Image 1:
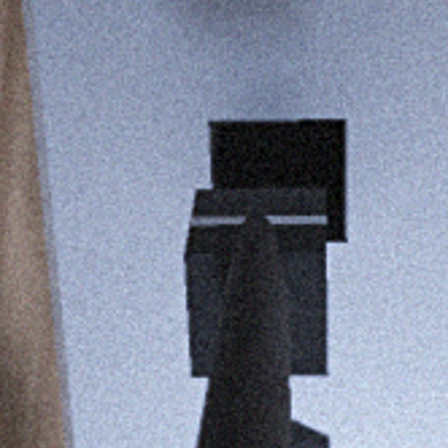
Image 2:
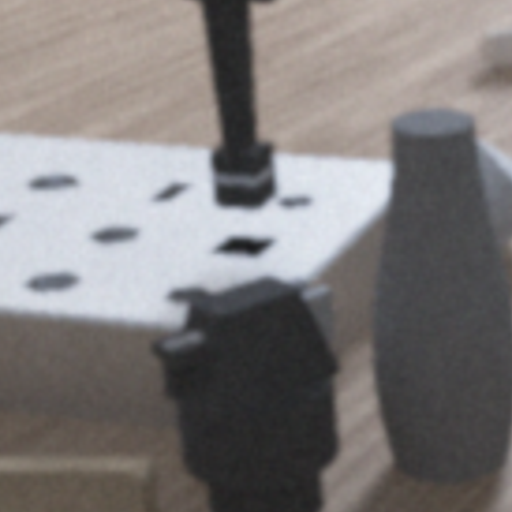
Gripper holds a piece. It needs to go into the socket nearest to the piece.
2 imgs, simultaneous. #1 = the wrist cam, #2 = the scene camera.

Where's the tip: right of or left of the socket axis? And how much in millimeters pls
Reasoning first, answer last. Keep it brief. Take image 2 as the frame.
Tip at (246, 202), socket at (244, 246)
Gap along the axis ≈ 9.3 mm
Pushed straight in, it lands at (251, 244)
Its miss has a component of 7.2 px right
Scale that way ≈ 4.79 px/mm
Offset = 7.2 / 4.79 = 1.5 mm
=> right, 1.5 mm

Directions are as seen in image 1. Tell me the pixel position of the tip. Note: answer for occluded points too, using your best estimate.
(262, 243)

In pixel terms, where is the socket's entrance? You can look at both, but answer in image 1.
(279, 182)

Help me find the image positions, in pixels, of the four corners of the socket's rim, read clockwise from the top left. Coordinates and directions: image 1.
(208, 120), (346, 118), (347, 242), (214, 245)

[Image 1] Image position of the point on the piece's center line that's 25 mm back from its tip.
(250, 417)

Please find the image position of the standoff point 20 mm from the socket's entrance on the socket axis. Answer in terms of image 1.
(272, 294)

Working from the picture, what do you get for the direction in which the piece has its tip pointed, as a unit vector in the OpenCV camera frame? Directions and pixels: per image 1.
[-0.02, -0.39, 0.92]

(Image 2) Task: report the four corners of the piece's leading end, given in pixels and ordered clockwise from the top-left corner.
(216, 208), (235, 192), (277, 196), (258, 211)

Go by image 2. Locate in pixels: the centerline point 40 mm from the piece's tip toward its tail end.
(226, 7)

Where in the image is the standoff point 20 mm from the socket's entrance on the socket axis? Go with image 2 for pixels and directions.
(234, 153)

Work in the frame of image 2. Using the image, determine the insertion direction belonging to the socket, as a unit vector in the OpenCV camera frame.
[0.03, 0.85, 0.52]

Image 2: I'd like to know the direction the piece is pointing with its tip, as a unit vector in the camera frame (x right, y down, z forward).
[0.03, 0.85, 0.52]

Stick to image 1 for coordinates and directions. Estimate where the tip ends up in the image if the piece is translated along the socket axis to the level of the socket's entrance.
(266, 195)
